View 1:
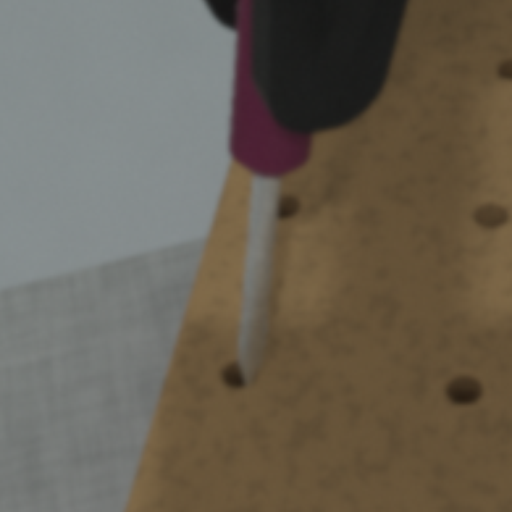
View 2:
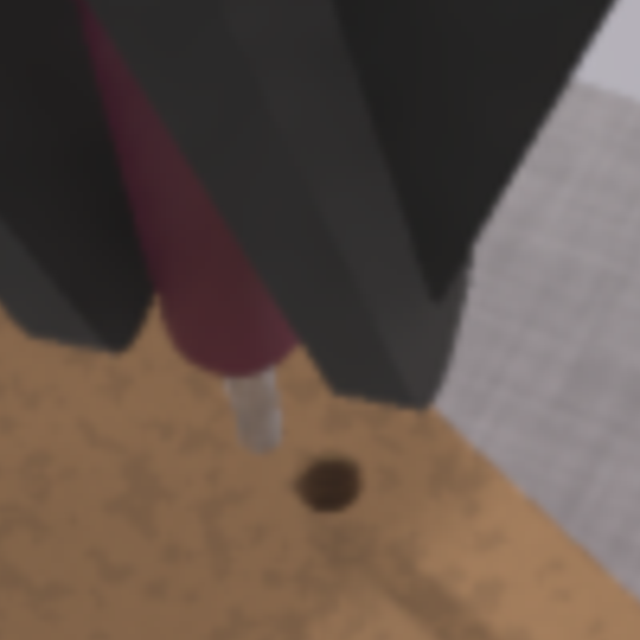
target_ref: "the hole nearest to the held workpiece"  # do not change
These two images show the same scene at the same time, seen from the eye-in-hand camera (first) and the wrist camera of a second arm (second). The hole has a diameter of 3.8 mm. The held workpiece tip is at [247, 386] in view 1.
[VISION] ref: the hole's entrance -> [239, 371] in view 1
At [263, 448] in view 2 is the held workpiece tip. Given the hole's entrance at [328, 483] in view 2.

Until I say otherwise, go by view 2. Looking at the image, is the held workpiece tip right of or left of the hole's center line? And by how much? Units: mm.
4 mm left
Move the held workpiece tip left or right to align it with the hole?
Right
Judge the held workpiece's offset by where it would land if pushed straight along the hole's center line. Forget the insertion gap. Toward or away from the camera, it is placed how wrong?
Too far away from the camera
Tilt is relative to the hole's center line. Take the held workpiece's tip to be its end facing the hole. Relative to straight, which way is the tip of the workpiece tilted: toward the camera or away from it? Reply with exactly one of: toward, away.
away
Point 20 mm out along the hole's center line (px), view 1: [202, 251]
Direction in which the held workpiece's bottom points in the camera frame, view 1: [-0.09, 0.78, 0.62]
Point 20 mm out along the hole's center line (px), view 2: [310, 288]
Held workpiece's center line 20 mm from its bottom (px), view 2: [246, 356]
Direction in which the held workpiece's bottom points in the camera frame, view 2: [0.07, 0.18, 0.98]
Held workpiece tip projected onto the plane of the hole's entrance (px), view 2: [266, 468]
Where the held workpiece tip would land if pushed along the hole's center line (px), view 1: [251, 398]
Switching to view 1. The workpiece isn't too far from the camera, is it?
No, it isn't.
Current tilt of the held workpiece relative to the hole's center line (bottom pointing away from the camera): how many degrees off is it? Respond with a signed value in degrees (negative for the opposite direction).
-8.6
